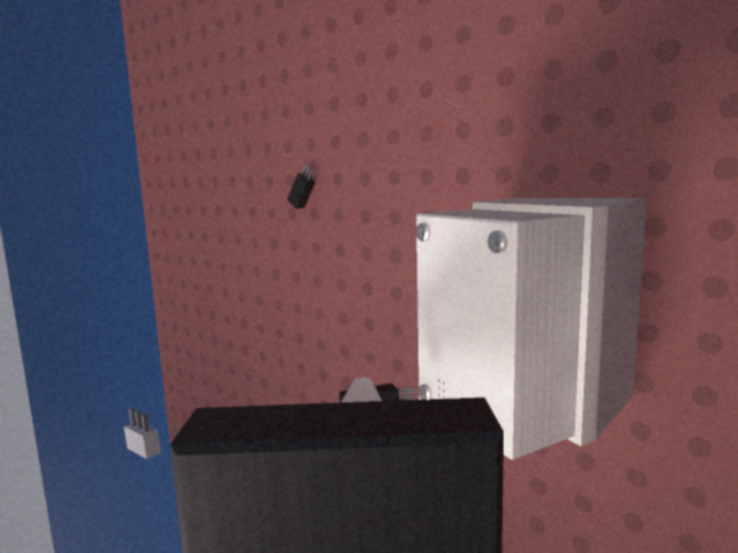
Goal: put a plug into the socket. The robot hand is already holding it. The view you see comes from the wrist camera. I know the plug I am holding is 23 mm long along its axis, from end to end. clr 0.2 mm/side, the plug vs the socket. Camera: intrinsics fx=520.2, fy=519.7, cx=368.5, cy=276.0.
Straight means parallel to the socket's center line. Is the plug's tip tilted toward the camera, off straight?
Yes.
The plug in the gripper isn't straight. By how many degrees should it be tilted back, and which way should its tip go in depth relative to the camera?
11°, tip away from the camera
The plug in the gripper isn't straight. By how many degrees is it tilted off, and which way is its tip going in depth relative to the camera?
11°, tip toward the camera
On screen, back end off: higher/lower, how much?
Higher, 5°
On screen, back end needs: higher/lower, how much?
Lower, 5°
